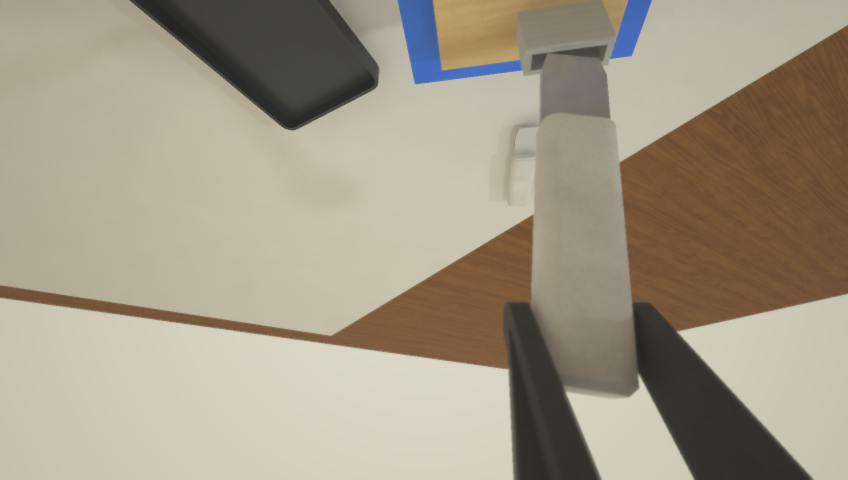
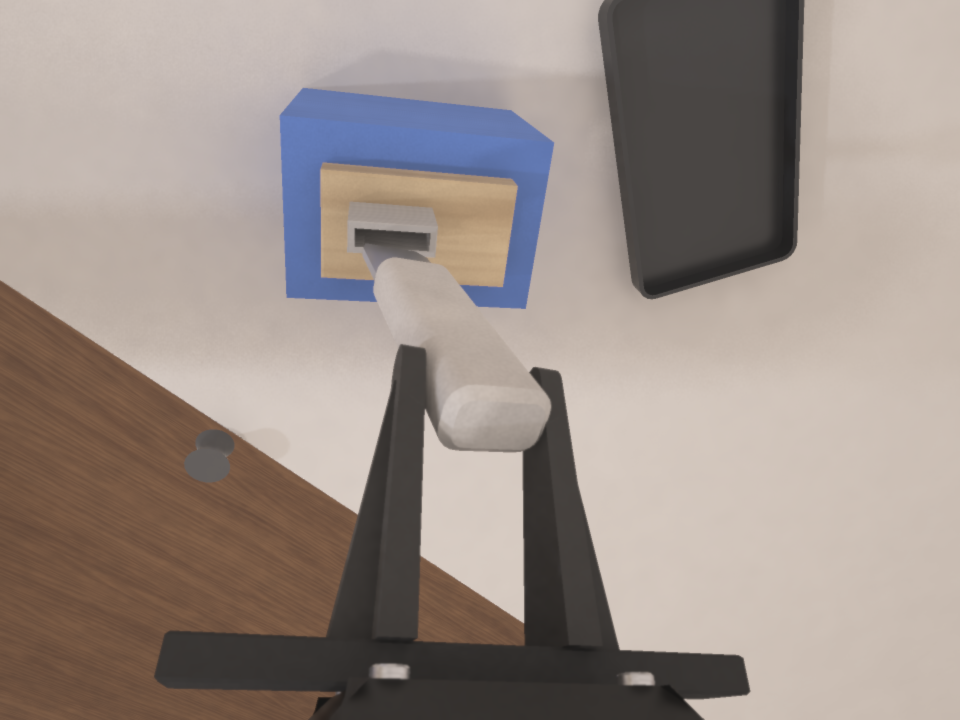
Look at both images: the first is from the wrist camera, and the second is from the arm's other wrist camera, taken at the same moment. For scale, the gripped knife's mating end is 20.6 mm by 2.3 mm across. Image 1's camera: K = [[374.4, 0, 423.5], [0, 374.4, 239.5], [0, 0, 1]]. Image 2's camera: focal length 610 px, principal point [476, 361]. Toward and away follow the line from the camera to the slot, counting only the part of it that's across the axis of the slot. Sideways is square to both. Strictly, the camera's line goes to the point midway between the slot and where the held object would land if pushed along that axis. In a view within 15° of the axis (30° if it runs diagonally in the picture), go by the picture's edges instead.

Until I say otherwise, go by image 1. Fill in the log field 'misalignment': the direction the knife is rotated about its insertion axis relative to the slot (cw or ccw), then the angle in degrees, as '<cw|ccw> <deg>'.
cw 9
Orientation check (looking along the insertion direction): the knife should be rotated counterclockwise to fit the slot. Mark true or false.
True
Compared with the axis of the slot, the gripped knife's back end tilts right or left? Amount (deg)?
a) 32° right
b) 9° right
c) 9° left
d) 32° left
c
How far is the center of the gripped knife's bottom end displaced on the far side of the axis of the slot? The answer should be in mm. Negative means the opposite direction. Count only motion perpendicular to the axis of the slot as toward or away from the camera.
-1.8
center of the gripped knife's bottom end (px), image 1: [572, 57]
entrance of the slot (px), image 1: [568, 58]
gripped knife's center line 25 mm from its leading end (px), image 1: [574, 113]
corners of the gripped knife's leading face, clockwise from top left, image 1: [547, 53], [599, 58], [597, 61], [546, 56]
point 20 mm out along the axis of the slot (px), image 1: [579, 98]
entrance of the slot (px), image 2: [392, 239]
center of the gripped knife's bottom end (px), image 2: [390, 249]
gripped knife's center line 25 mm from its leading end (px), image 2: [406, 275]
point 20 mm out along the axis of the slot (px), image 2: [394, 261]
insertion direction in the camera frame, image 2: [-0.15, -0.50, 0.85]
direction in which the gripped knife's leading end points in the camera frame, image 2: [-0.30, -0.46, 0.83]
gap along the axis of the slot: 2.8 mm
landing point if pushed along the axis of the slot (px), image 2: [390, 246]
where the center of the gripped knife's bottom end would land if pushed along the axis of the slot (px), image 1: [570, 52]
